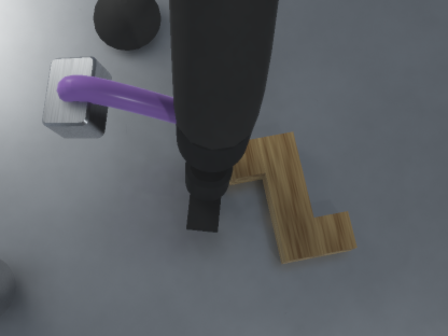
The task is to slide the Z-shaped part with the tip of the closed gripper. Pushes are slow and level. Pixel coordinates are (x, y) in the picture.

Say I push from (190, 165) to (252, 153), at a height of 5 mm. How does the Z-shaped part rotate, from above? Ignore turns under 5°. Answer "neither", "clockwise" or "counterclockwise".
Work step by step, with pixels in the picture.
In the picture, it goes mostly right.
The center of mass is at (287, 197).
The push's line passes above the center of mass.
Pushing right, above the center of mass, turns it clockwise.
Answer: clockwise
